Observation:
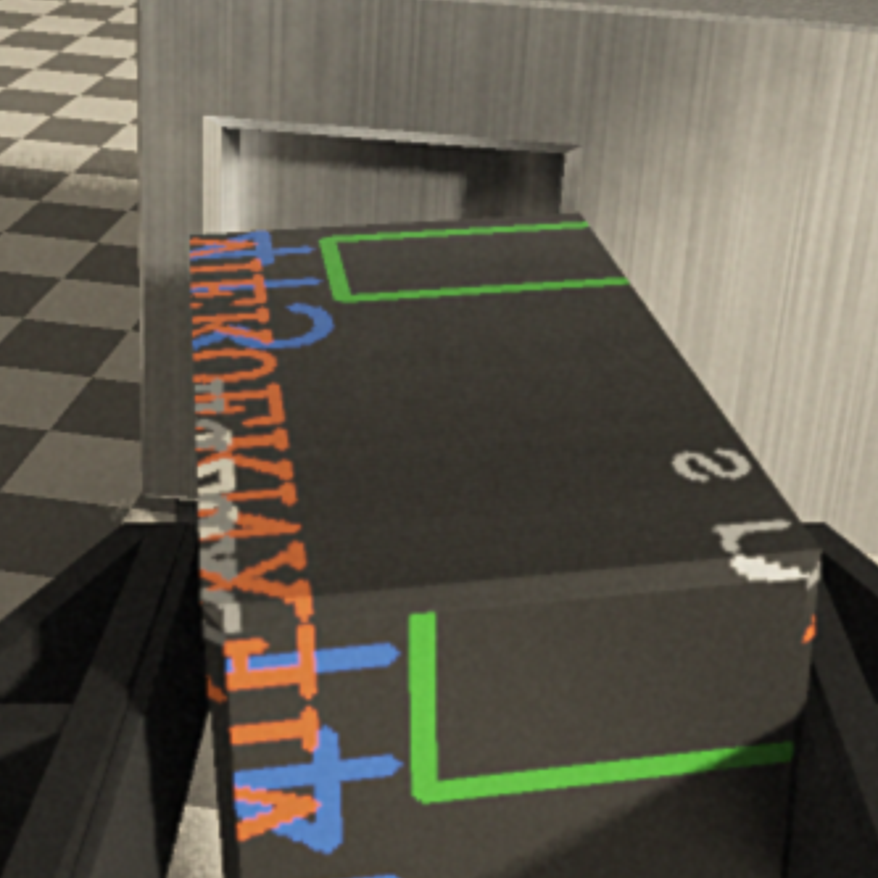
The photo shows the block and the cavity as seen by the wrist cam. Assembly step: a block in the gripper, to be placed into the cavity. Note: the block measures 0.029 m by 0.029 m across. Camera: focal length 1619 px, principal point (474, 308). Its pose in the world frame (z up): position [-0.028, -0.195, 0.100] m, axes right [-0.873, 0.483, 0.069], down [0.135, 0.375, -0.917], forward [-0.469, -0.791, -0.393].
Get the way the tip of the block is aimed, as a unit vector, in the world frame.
[-0.33, -0.94, -0.02]

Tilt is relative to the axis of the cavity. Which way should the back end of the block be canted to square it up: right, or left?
It should be canted left.

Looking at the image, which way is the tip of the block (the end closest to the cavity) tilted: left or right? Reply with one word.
left

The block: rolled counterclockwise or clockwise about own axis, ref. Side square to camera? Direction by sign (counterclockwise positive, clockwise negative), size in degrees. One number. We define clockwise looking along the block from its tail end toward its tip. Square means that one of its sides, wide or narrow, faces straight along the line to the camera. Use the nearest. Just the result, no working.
-13.6

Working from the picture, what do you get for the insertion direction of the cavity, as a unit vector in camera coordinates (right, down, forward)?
[0.04, -0.39, 0.92]

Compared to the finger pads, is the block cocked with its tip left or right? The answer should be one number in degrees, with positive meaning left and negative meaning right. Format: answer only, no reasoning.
9.9

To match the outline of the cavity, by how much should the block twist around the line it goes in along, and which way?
Clockwise, 3.9°.

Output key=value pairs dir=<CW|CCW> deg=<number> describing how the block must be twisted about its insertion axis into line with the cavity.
dir=CW deg=3.9

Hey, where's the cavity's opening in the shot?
(383, 304)

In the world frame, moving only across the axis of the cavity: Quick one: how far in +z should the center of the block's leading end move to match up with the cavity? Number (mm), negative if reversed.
-3.0

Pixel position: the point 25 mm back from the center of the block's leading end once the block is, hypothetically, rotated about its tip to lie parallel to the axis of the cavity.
(356, 569)

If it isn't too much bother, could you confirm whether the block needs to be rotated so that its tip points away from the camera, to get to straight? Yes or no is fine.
No

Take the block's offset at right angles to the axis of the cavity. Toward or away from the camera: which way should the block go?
Away from the camera

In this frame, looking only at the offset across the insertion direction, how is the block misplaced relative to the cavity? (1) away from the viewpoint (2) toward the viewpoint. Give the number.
2

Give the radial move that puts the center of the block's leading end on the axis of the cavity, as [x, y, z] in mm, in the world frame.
[2.2, -1.4, -3.0]

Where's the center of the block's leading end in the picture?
(390, 395)

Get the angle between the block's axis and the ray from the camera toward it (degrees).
26.3

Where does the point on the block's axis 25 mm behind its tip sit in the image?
(439, 563)

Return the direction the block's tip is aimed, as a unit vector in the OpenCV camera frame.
[-0.17, -0.38, 0.91]

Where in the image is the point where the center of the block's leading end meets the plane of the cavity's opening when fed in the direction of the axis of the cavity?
(413, 276)

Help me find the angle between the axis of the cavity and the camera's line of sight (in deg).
23.5
